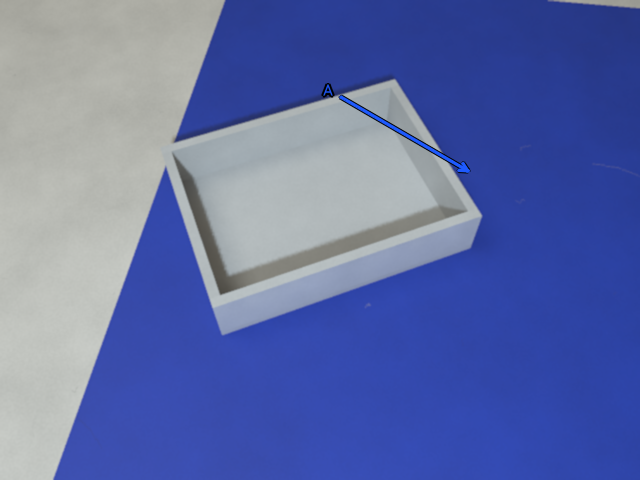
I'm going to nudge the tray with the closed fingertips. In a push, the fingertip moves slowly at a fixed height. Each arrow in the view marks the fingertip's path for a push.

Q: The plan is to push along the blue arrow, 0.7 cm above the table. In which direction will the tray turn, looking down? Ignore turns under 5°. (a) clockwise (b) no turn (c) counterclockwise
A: a
